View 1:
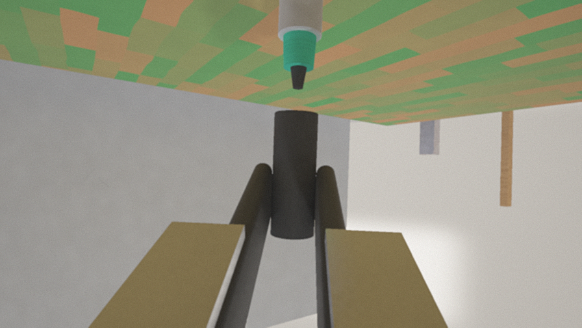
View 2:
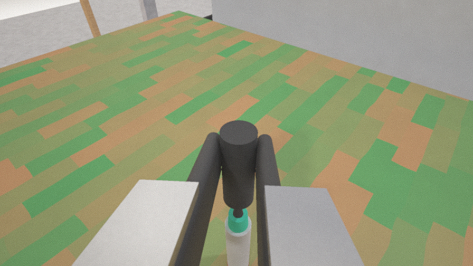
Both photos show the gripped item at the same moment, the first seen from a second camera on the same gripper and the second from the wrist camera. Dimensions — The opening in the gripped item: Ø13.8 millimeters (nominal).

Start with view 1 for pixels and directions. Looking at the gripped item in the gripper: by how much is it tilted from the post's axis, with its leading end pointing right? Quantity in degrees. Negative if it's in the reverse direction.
0
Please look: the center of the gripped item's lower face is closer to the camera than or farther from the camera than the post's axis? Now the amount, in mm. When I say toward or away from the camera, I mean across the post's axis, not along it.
0.1 mm closer
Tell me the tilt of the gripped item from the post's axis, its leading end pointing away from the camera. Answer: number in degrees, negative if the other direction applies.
-3
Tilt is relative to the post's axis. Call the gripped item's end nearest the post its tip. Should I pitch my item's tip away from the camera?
Yes.
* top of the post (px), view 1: [297, 88]
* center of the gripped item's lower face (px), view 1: [296, 113]
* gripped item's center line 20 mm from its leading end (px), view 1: [294, 166]
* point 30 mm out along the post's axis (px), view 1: [294, 167]
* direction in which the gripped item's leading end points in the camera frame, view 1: [0.04, -1.00, -0.02]
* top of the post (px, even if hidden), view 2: [238, 206]
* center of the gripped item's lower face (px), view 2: [238, 196]
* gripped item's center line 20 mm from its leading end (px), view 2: [238, 172]
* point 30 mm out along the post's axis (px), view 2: [238, 172]
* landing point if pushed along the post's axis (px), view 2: [238, 206]
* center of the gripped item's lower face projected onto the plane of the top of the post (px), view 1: [297, 88]
